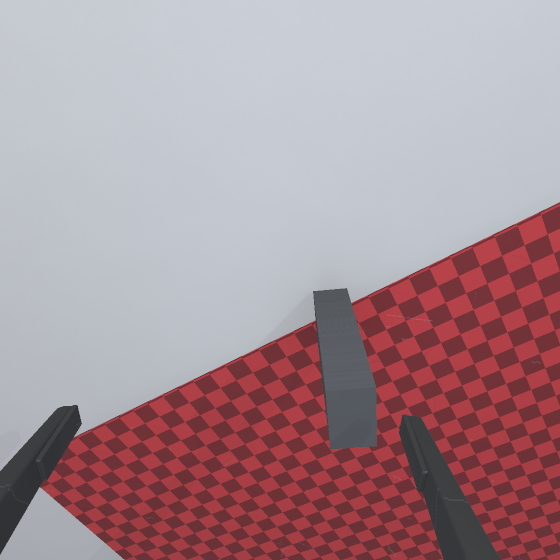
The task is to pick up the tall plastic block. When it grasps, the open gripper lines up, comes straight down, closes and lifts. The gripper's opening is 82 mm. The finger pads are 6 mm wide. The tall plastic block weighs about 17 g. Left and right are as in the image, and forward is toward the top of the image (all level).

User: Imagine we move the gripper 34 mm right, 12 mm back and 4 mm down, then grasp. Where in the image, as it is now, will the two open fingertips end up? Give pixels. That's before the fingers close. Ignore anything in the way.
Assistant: (217, 437) and (516, 446)

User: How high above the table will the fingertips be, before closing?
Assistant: 68 mm

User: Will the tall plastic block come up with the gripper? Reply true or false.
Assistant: false

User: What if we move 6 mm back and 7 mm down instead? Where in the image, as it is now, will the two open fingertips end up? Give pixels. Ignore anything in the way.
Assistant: (96, 410) and (391, 418)

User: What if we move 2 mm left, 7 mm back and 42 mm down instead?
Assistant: (131, 345) and (362, 351)

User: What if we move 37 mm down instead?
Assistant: (130, 335) and (373, 341)

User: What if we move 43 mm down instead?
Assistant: (135, 326) and (370, 333)
